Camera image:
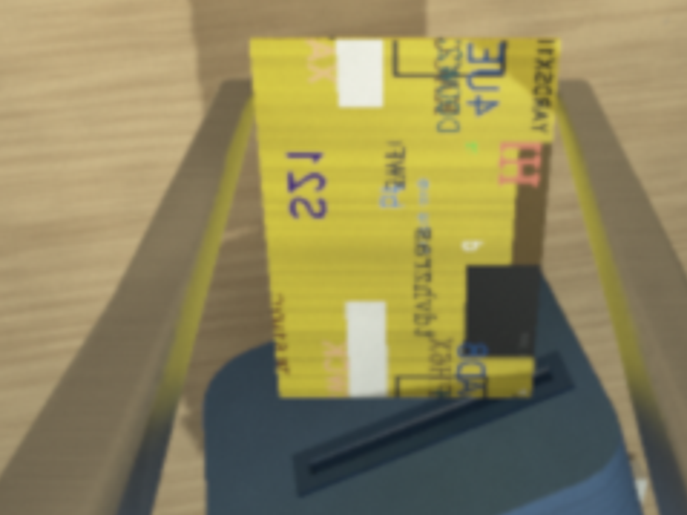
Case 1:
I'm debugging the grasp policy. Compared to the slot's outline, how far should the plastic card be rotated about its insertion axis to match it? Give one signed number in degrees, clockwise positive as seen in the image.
-12°

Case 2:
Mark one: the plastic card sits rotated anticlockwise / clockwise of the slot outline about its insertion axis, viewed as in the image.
clockwise

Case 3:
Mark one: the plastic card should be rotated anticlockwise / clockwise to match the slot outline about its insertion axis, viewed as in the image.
anticlockwise

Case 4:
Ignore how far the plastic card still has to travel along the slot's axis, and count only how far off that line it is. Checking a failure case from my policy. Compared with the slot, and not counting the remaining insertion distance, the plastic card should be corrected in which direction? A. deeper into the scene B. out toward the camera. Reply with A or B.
B

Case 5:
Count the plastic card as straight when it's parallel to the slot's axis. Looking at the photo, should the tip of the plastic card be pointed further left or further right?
It should be pointed further right.

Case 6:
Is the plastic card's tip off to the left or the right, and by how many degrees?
The left, 16°

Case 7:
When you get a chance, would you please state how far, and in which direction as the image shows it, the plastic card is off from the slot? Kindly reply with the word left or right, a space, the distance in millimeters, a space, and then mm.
left 3.1 mm

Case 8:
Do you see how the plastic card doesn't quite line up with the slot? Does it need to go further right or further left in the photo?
It needs to go further right.
